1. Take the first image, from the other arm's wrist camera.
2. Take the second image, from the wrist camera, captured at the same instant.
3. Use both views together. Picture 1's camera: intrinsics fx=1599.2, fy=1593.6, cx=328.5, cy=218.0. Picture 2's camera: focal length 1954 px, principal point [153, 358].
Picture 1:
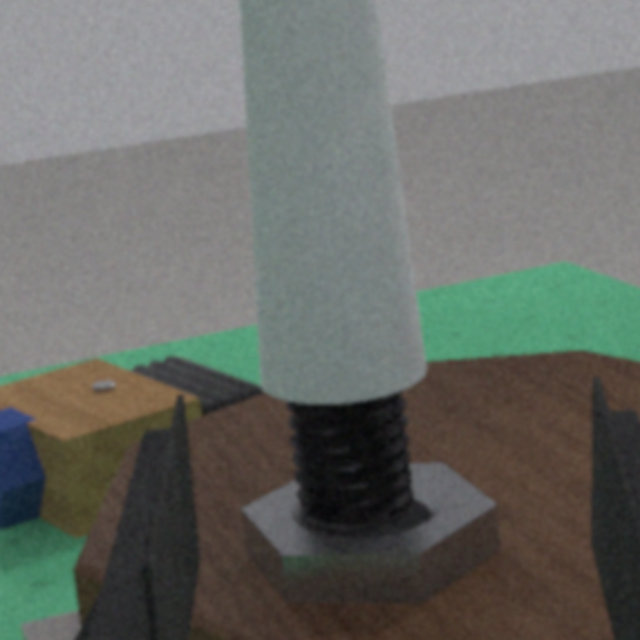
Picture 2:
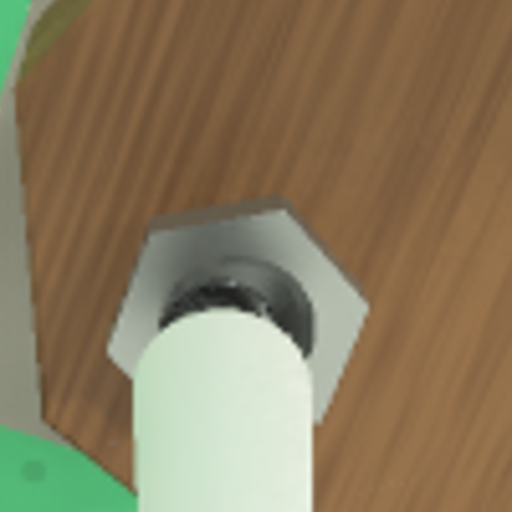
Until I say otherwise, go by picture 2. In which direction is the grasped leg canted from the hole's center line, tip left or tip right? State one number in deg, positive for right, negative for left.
+0.4
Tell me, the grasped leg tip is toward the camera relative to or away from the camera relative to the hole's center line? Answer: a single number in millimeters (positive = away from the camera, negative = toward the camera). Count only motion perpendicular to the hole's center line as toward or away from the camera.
+0.3
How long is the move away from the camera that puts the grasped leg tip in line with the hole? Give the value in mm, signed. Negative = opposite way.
-0.3
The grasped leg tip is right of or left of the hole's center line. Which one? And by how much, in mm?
2.3 mm left
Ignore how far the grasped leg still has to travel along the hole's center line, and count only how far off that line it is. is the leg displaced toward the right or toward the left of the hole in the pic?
toward the left
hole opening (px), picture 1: [367, 506]
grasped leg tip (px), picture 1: [356, 511]
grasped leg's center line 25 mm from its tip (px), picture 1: [339, 332]
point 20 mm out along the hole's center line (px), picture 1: [354, 364]
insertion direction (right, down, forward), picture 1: [0.09, 0.97, 0.22]
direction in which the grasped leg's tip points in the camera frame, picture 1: [0.09, 0.97, 0.22]
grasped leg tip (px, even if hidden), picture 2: [219, 333]
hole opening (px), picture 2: [237, 329]
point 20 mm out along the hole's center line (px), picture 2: [241, 391]
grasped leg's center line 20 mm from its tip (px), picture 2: [221, 395]
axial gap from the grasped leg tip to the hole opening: 0.2 mm
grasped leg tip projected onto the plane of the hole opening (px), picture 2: [219, 332]
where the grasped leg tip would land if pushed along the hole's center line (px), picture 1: [356, 512]
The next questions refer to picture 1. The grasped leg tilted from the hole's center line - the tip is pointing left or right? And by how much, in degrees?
0.3° right
